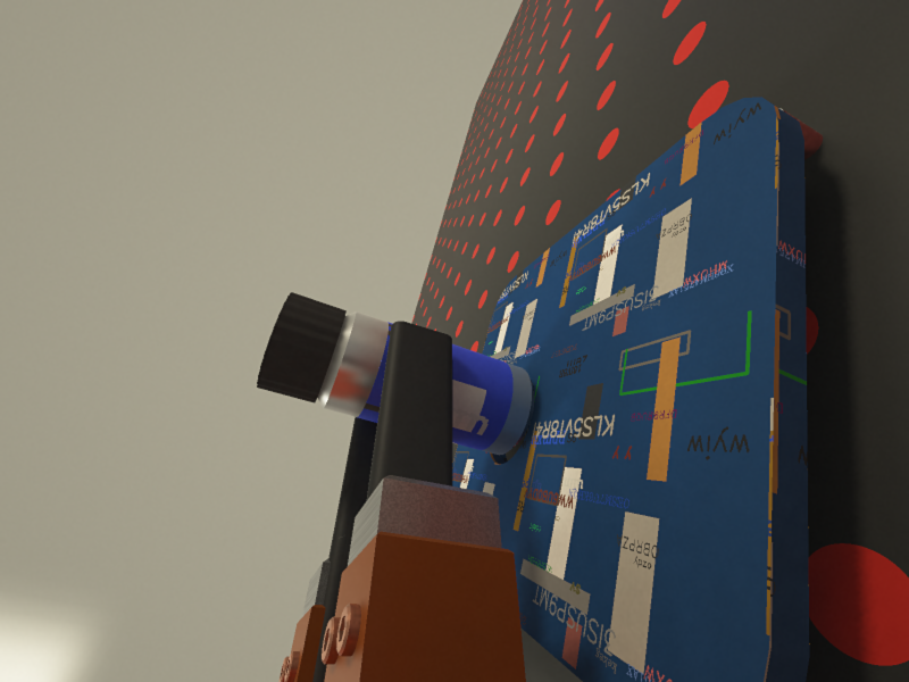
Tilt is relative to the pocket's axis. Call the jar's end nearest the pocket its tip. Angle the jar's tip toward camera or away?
toward
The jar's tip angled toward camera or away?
away
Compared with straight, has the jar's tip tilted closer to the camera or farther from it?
Farther from the camera.
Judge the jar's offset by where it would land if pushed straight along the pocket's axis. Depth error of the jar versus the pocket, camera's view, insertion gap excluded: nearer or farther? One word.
nearer
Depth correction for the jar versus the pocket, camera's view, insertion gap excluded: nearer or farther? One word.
farther
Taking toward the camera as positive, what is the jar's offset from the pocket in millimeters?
5 mm
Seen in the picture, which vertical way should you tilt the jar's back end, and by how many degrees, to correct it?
Up, 2°
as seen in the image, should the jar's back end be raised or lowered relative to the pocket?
it should be raised.
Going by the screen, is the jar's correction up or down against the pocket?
The correction is down on the screen.
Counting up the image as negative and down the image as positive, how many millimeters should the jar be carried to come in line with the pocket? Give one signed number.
+2 mm
